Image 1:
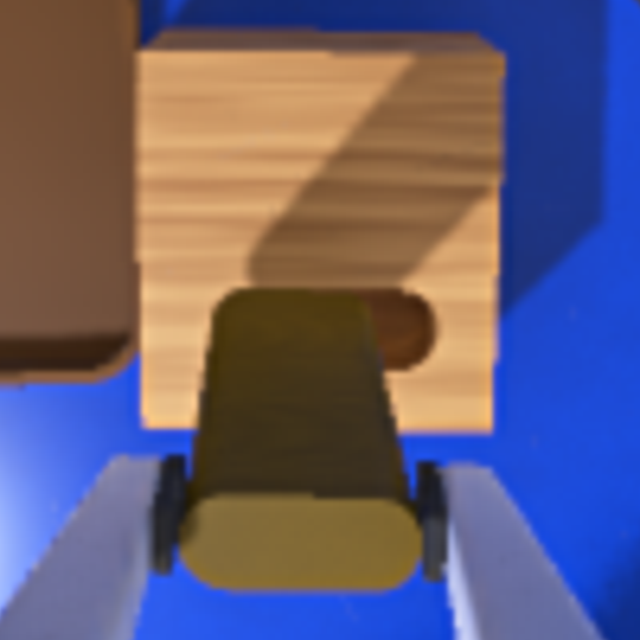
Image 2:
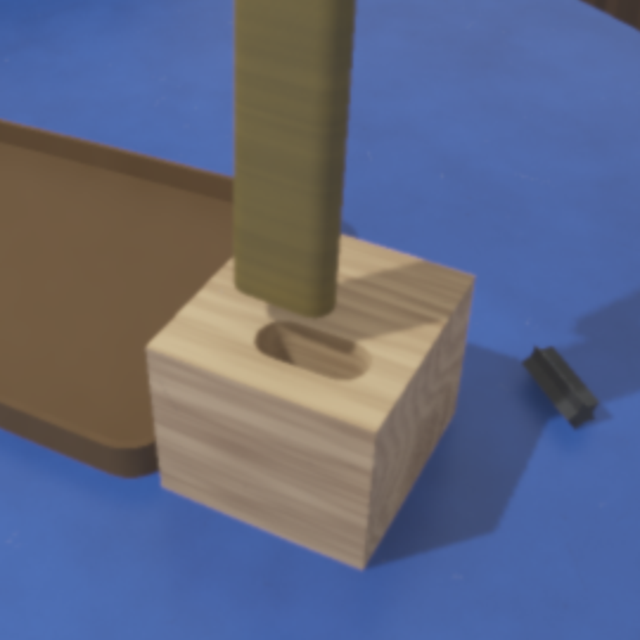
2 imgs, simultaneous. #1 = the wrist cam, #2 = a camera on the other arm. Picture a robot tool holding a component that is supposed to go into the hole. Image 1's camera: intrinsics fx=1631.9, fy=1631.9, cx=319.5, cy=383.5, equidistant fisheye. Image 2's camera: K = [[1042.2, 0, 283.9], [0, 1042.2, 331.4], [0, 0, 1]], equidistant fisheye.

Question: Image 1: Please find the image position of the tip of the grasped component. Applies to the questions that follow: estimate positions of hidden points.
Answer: (291, 321)
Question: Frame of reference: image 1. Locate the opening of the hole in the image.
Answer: (350, 329)
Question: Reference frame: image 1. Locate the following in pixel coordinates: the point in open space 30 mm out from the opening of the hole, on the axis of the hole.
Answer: (354, 383)
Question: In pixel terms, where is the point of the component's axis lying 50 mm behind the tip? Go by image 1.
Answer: (295, 421)
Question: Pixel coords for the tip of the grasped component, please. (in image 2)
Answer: (284, 292)
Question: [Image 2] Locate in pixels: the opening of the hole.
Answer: (312, 349)
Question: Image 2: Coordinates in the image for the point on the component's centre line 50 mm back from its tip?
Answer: (290, 95)
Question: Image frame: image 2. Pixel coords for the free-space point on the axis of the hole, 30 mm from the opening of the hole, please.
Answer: (315, 241)
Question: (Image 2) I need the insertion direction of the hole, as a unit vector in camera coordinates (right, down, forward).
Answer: [0.00, 0.77, 0.64]
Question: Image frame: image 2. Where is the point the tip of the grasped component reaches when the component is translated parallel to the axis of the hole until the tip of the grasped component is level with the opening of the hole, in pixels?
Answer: (284, 327)
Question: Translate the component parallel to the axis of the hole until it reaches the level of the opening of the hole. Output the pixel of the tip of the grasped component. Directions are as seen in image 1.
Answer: (292, 305)
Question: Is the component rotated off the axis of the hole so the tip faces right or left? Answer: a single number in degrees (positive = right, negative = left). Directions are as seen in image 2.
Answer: -1
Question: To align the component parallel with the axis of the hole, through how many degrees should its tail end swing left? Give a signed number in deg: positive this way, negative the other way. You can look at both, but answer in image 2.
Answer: 1
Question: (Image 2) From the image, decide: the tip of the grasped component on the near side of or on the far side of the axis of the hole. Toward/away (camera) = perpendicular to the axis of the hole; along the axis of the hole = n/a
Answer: Far side
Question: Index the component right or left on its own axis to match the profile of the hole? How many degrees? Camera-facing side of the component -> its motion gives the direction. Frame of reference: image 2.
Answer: Right, 1 degree
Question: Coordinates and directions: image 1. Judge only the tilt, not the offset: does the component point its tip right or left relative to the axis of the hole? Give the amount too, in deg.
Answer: Left, 1 degree
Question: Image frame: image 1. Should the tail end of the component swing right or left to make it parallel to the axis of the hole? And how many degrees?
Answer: Left, 1 degree
